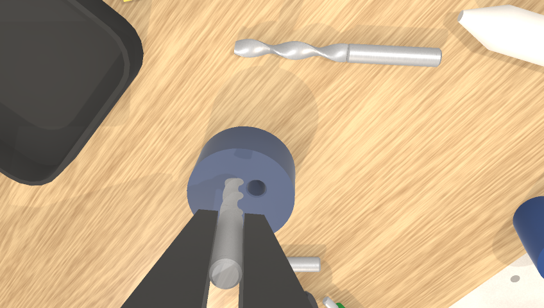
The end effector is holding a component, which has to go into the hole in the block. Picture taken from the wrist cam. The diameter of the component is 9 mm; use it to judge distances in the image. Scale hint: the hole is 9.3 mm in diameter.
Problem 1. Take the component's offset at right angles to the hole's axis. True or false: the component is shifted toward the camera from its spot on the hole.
True
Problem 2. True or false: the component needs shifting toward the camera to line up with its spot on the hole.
False
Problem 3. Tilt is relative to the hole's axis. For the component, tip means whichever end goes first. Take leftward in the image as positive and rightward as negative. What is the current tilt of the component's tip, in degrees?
3°
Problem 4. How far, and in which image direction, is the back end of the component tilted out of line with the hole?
3° to the right
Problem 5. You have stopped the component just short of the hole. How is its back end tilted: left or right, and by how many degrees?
Right, 3°
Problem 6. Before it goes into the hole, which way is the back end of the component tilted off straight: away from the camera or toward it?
The back end is tilted 16° toward the camera.
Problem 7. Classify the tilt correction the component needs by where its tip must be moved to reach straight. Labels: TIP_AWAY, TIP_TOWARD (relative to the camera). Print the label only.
TIP_TOWARD
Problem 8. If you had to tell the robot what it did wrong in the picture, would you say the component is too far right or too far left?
I'd say it's too far left.
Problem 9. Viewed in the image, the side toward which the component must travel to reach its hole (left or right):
Right
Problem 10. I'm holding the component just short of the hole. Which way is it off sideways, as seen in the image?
Left.
